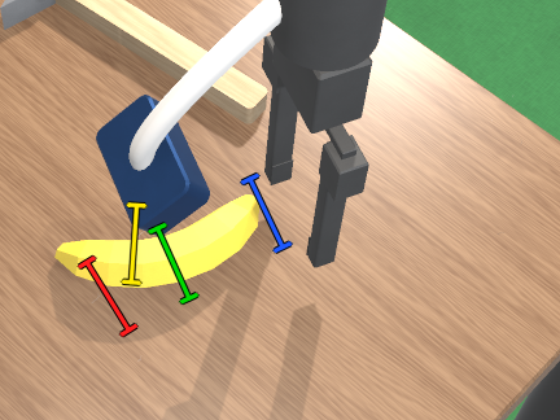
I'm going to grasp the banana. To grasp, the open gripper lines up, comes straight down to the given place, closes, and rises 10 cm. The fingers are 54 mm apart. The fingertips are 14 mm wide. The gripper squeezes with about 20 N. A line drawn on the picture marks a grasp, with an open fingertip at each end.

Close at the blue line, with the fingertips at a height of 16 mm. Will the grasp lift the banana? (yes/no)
no
